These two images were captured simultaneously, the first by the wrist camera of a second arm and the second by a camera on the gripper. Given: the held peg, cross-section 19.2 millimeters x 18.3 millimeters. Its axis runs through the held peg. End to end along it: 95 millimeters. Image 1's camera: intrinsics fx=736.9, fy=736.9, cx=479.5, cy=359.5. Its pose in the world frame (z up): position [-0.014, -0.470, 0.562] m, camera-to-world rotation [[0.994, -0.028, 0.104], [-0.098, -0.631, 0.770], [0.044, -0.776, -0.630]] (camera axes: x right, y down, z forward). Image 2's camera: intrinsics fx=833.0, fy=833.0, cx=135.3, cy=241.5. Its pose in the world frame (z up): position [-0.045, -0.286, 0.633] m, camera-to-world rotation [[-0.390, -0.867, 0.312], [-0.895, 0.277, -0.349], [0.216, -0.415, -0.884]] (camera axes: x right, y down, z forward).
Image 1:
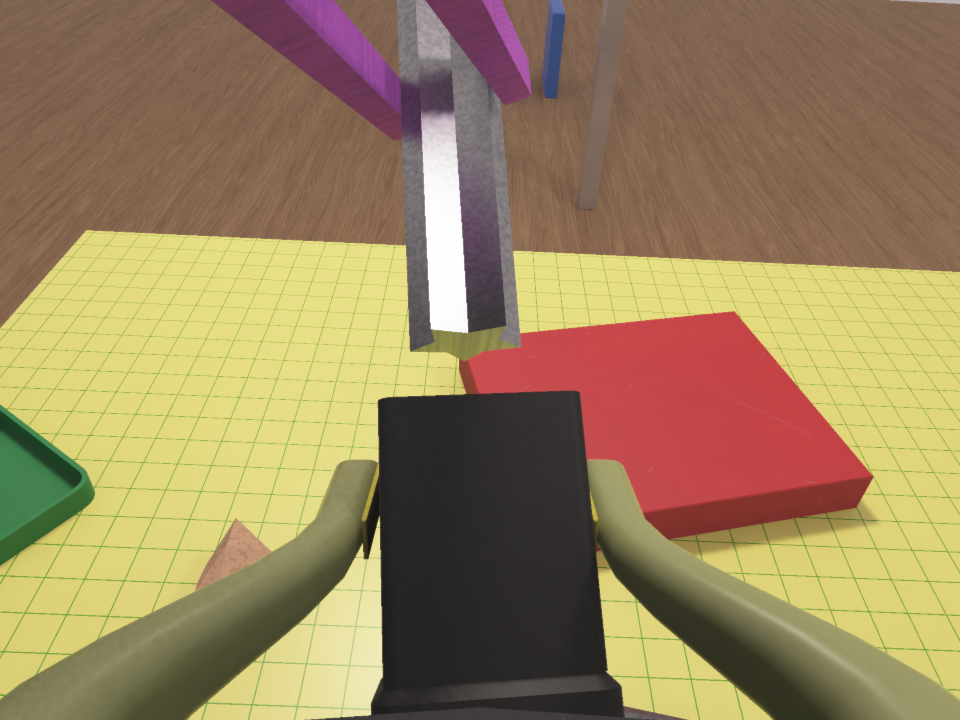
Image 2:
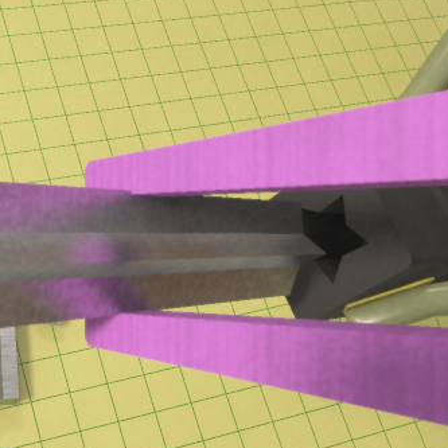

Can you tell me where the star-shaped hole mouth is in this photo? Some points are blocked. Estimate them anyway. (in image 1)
(473,417)
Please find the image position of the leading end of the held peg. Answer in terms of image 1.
(466,343)
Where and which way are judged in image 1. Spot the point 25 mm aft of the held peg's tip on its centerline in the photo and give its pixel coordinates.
(458,210)
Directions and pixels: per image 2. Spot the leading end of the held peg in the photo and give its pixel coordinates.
(281,246)
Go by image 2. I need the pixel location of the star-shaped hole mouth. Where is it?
(324,237)
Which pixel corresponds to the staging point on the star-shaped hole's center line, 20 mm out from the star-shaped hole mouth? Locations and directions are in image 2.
(279,237)
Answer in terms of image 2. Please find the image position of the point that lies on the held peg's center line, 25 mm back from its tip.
(215,248)
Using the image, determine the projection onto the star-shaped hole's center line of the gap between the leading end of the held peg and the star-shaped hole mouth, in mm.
13.4
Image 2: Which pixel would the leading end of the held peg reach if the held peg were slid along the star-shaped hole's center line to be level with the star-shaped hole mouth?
(311,246)
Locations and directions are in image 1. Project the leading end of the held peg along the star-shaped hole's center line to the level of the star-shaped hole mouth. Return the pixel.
(470,422)
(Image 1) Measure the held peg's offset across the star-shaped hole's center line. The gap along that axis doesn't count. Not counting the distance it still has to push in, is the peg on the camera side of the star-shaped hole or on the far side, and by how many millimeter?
On the far side, 3.6 mm.
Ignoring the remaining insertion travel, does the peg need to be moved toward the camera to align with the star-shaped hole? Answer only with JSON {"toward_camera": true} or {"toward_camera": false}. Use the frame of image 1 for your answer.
{"toward_camera": true}
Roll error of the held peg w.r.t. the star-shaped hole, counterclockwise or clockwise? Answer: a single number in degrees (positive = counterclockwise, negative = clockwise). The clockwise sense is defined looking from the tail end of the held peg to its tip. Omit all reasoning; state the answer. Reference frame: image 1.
-1
